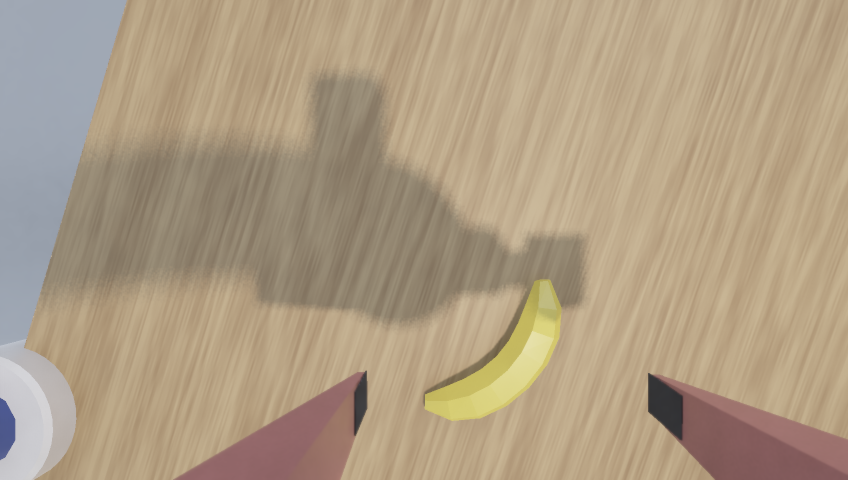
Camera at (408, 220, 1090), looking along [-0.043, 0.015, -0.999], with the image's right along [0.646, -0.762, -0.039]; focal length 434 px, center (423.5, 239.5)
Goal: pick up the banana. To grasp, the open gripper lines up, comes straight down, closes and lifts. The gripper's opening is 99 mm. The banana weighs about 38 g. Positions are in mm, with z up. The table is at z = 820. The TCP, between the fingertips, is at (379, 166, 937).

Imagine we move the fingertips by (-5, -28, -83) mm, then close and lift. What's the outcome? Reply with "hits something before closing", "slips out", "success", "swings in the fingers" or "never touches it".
never touches it

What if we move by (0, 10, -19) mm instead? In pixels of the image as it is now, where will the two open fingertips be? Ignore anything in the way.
(356, 356) and (606, 358)

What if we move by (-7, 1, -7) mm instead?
(356, 395) and (623, 398)

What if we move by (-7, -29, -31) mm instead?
(419, 419) and (653, 422)

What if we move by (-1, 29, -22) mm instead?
(321, 324) and (565, 326)

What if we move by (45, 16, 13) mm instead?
(410, 269) and (723, 269)

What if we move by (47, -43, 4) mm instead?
(547, 373) and (846, 375)

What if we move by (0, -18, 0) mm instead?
(404, 421) and (686, 425)

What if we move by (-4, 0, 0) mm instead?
(359, 398) and (639, 401)
